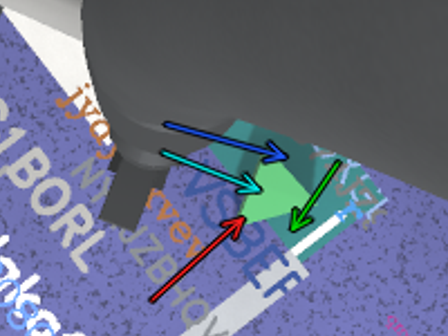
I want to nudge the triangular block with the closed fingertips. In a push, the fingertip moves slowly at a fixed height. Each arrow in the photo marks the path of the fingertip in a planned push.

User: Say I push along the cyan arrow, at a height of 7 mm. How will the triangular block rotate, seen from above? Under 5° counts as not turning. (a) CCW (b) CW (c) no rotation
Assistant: c
